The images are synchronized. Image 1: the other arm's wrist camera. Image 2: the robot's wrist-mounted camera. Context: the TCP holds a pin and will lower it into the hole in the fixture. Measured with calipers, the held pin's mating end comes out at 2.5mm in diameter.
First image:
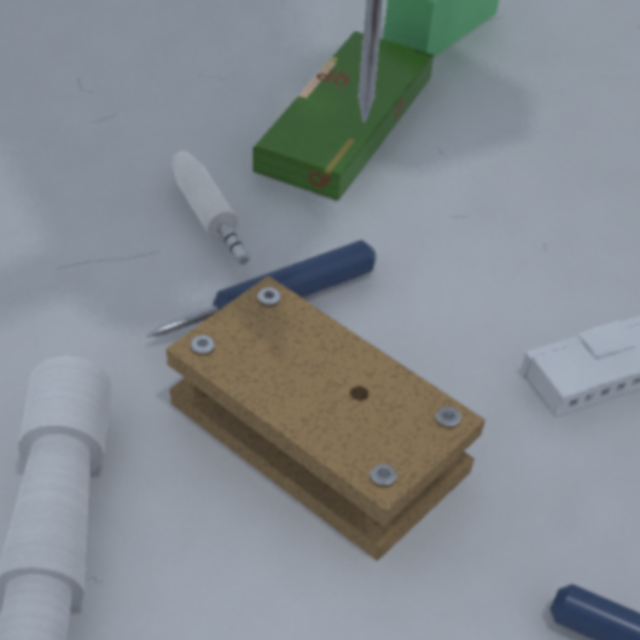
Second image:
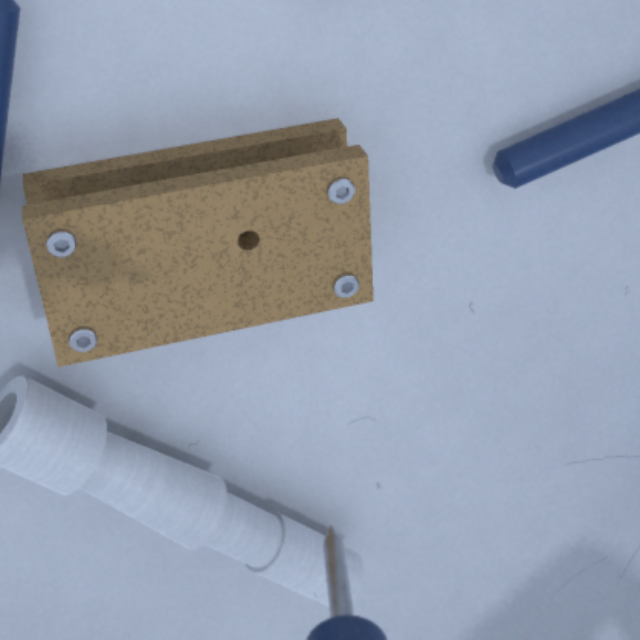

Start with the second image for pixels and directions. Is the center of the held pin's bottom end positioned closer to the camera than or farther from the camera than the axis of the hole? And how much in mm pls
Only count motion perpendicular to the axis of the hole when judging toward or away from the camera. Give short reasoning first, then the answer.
The second image: tip at (331, 526), hole at (248, 240)
The first image: tip at (364, 122), hole at (359, 393)
Let g be the gap along the axis, d the offset away from the second image's camera, and s the offset to the right in the second image
s ≈ -4.3 mm
In the second image it looks 35.3 mm out along the axis: 0.54 g + 0.84 d + 0.02 s = 35.3
In the first image it looks 42.2 mm out along the axis: 0.67 g - 0.69 d - 0.28 s = 42.2
Solving: g = 62.9 mm, d = 1.7 mm
Final answer: Farther, 1.7 mm

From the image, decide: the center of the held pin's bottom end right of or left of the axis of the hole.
Left

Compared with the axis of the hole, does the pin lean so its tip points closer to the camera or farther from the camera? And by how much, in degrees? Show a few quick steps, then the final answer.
If it were straight, the pin would be seen about 50° from end-on
It's seen about 35° from end-on
Its rear end leans 50 - 35 = 15° closer to the camera, so its tip points farther from the camera
Final answer: Farther, 15°

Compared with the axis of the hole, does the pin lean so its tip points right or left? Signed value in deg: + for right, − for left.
8

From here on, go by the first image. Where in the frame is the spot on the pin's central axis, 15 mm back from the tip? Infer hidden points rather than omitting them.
(372, 19)

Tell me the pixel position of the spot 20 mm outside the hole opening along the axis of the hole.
(368, 323)

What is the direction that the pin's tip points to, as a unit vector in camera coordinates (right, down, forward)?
[-0.04, 0.81, 0.59]

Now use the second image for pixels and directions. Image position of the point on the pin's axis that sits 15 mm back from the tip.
(342, 614)

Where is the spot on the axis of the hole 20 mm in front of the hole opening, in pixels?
(275, 302)

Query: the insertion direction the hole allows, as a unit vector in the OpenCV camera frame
[-0.21, -0.44, 0.87]

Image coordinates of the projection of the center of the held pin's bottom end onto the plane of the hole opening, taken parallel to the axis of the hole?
(229, 257)

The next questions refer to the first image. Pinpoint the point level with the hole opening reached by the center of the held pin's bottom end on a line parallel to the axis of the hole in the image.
(336, 390)

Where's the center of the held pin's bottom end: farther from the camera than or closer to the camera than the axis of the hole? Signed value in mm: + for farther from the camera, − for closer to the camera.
0.0
